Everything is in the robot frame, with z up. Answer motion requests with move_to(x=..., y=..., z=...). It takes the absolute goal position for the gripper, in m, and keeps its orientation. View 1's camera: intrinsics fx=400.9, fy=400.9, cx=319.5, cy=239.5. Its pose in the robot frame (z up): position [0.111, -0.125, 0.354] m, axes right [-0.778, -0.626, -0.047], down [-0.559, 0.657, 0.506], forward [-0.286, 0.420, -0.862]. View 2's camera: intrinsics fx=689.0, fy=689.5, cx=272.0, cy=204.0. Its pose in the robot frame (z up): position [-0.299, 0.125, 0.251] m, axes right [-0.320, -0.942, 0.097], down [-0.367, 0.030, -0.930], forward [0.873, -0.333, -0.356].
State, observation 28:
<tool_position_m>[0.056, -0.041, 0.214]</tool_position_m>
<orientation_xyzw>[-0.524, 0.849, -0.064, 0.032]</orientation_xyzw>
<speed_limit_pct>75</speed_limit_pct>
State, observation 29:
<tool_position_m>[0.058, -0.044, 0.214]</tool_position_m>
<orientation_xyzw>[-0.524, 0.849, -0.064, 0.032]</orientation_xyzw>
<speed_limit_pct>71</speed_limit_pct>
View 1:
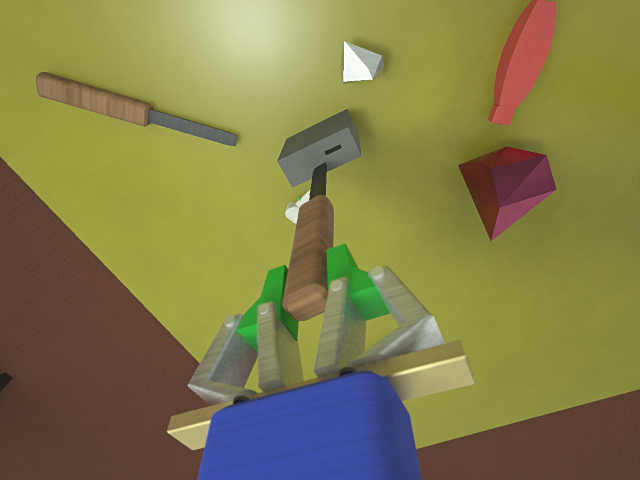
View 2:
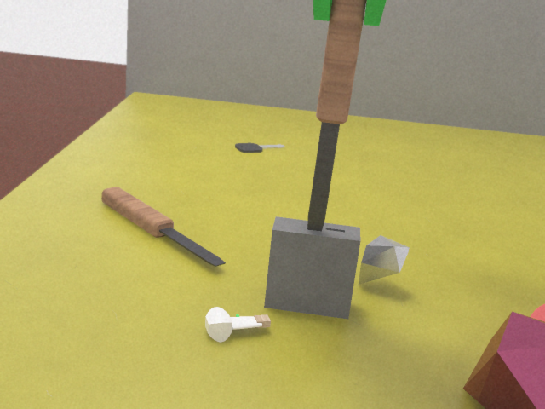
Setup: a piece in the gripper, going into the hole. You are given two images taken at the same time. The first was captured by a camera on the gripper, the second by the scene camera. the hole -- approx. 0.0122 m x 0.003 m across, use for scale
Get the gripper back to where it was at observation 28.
move_to(x=0.056, y=-0.041, z=0.214)
